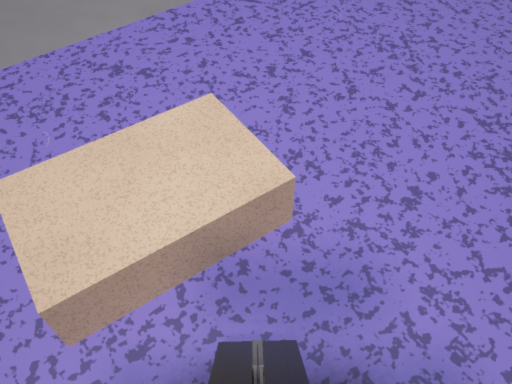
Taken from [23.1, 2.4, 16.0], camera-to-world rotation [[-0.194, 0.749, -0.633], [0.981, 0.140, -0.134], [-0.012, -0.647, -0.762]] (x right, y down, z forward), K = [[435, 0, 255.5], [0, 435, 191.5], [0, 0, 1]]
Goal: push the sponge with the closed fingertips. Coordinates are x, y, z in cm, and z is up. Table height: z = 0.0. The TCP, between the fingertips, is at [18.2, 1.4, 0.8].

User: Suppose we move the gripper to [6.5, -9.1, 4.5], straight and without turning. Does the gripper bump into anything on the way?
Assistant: Yes
